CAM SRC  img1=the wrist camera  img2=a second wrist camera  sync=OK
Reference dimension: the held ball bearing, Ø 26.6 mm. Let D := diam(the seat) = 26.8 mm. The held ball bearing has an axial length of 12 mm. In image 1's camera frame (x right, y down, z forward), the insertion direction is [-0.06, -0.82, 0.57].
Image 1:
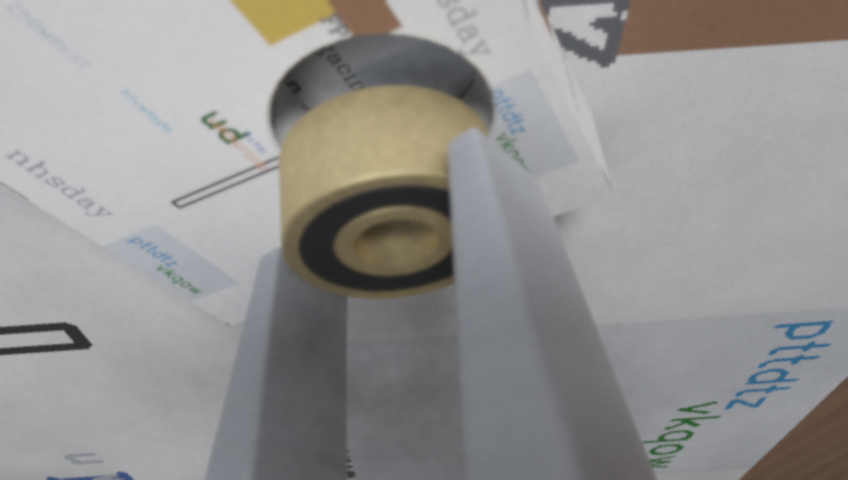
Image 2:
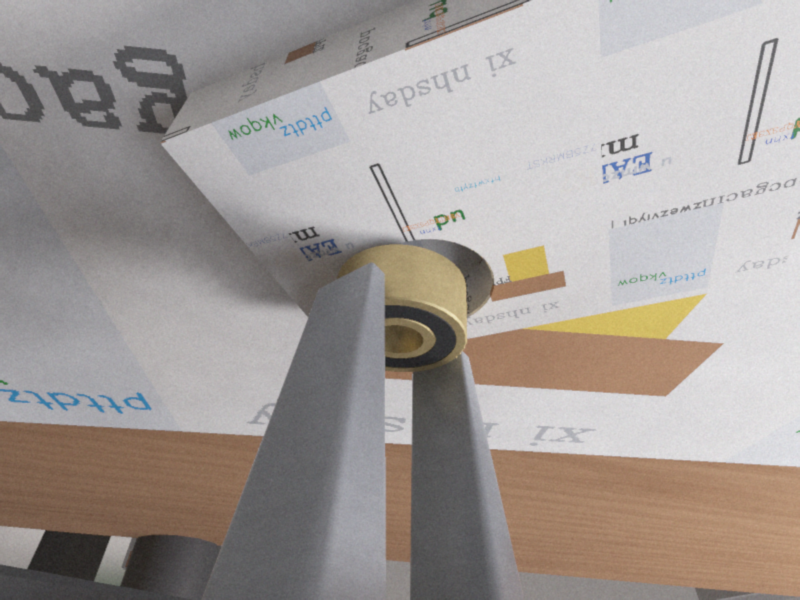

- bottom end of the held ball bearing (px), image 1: (385, 162)
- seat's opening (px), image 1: (383, 125)
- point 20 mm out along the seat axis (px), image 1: (390, 264)
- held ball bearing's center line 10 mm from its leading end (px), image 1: (394, 227)
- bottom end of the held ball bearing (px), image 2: (400, 289)
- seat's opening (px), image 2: (427, 287)
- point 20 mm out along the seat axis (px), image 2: (429, 370)
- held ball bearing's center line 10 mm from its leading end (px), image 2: (397, 329)
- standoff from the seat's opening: 1.0 mm
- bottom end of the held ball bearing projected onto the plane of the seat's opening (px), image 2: (401, 285)
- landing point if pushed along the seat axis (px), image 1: (385, 156)

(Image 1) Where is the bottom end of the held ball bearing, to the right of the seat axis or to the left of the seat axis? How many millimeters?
right, 0.1 mm

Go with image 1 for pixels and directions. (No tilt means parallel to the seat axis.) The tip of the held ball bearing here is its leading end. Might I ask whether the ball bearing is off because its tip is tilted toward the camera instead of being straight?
Yes

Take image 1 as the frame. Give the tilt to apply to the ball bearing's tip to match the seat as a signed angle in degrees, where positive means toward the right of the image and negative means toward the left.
+3°

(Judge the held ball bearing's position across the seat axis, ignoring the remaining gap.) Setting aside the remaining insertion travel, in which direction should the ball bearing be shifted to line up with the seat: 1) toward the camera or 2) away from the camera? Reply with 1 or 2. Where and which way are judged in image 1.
1
